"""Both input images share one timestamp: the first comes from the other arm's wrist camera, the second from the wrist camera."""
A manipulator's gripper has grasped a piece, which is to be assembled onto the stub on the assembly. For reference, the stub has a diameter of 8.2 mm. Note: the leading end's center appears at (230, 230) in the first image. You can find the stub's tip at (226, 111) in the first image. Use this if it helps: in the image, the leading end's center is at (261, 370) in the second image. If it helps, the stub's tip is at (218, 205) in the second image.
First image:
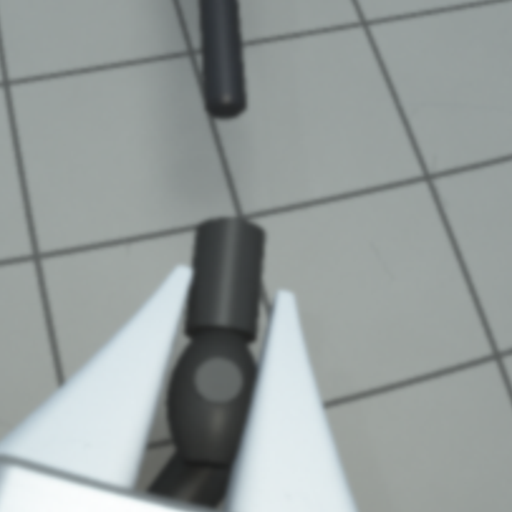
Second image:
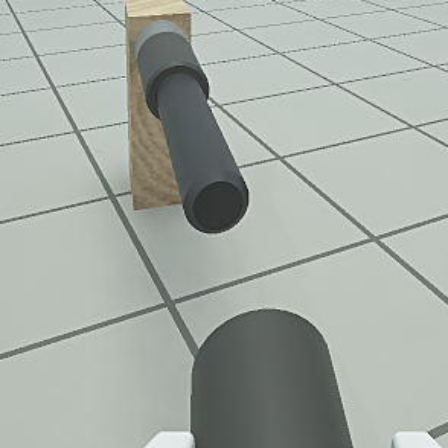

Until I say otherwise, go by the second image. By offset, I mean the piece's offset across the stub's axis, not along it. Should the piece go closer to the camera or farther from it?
Closer

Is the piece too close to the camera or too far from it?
Too far

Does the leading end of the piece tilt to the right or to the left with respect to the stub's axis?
Right
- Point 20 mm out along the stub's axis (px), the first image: (232, 207)
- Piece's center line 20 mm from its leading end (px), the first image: (220, 337)
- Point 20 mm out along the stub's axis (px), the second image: (255, 308)
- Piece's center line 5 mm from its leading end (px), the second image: (267, 417)
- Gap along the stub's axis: 23 mm
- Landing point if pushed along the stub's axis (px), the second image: (218, 238)
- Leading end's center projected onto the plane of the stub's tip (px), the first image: (223, 122)

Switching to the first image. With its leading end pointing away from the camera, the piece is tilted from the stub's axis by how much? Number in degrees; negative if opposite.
-2

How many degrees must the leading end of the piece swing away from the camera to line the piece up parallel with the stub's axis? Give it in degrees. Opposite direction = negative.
2
